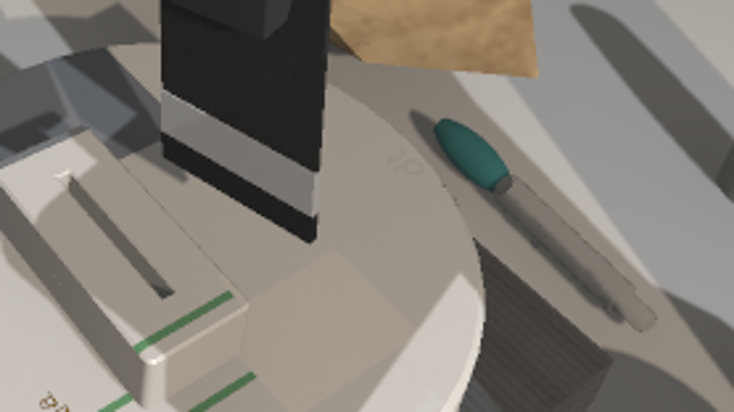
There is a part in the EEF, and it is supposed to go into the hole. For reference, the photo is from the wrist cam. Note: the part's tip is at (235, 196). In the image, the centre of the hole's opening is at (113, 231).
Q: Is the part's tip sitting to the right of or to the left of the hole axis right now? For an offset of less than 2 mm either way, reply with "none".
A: right

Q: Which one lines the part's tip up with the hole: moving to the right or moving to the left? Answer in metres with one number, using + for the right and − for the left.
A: -0.0138

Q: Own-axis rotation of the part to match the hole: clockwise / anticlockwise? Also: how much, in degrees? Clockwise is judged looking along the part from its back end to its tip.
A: clockwise, 10.6°

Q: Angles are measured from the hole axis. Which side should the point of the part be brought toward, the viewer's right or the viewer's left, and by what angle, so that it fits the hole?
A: The viewer's left, 5.8°

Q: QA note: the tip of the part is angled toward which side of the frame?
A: Right

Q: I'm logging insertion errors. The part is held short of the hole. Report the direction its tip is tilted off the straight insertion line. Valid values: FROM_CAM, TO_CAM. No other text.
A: TO_CAM

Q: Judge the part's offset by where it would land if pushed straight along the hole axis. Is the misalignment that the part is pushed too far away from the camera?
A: No

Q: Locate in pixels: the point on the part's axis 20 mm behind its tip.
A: (238, 53)

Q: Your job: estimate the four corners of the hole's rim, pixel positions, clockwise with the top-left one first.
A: (57, 176), (69, 171), (175, 290), (162, 297)

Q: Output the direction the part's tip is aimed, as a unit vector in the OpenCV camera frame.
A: [0.00, 0.85, 0.53]

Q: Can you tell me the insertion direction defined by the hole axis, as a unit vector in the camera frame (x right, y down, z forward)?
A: [-0.10, 0.80, 0.59]

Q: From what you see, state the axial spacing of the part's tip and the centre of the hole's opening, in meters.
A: 0.0117 m

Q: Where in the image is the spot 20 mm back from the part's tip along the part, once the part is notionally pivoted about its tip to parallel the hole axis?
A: (257, 63)

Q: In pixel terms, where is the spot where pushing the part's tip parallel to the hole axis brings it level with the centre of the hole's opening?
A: (225, 263)

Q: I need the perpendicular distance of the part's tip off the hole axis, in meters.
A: 0.0141 m

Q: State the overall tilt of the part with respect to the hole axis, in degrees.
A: 7.1°
